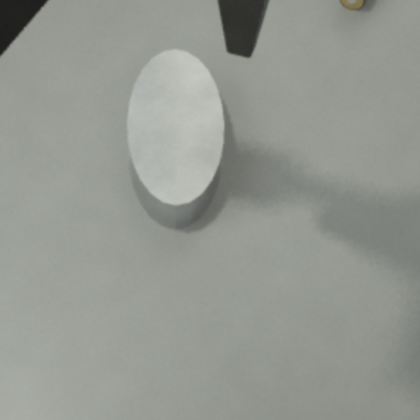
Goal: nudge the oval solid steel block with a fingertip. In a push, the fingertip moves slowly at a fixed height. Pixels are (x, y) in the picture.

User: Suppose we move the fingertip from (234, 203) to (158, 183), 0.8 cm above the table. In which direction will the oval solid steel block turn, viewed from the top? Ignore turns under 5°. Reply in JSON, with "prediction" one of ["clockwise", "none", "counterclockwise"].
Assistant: {"prediction": "clockwise"}
